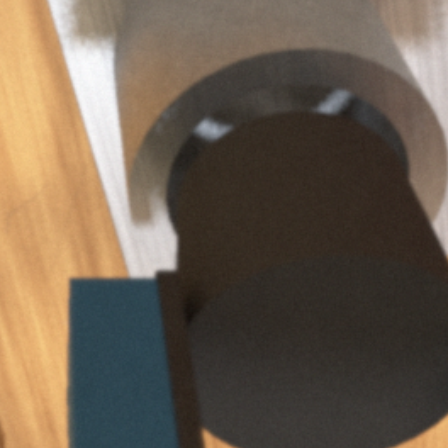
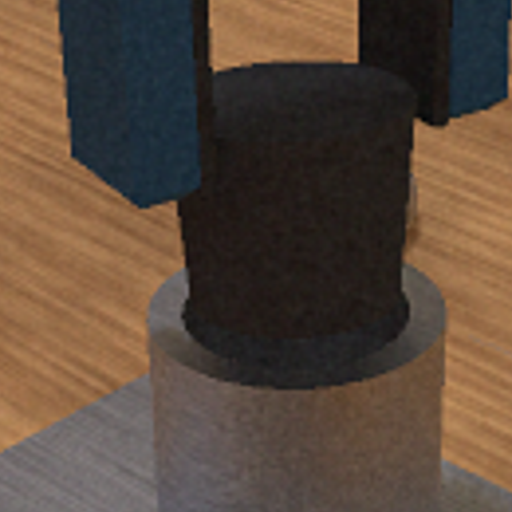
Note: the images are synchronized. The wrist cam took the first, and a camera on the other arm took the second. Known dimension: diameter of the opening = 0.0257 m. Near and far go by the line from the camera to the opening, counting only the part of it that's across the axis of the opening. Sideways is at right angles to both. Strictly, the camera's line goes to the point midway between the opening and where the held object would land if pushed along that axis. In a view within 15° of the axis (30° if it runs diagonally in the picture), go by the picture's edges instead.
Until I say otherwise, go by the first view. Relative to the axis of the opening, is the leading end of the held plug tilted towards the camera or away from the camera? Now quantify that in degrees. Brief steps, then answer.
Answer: If it were straight, the held plug would be seen about 37° from end-on
It's seen about 41° from end-on
Its rear end leans 41 - 37 = 4° away from the camera, so its leading end points towards the camera
Answer: 4° towards
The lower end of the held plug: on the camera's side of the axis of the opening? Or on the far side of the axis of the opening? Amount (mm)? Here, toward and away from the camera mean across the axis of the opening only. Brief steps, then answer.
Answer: The first view: leading end at (290, 202), opening at (287, 190)
The second view: leading end at (294, 293), opening at (295, 310)
Let g be the gap along the axis, d the offset away from the first view's camera, and s the offset to the right in the first view
s ≈ 0.0 mm
In the first view it looks 1.3 mm out along the axis: 0.59 g + 0.81 d = 1.3
In the second view it looks 1.9 mm out along the axis: 0.87 g + 0.31 d - 0.39 s = 1.9
Solving: g = 2.2 mm, d = 0.0 mm
Answer: 0.0 mm
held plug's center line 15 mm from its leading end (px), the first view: (312, 304)
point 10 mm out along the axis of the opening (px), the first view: (305, 247)
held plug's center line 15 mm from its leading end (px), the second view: (291, 167)
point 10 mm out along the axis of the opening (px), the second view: (294, 231)
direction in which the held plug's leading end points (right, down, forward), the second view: [0.08, 0.88, 0.47]
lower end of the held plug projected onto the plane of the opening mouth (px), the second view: (294, 309)
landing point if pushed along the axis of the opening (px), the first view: (286, 191)
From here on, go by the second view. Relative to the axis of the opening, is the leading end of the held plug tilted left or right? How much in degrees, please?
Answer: 1° right
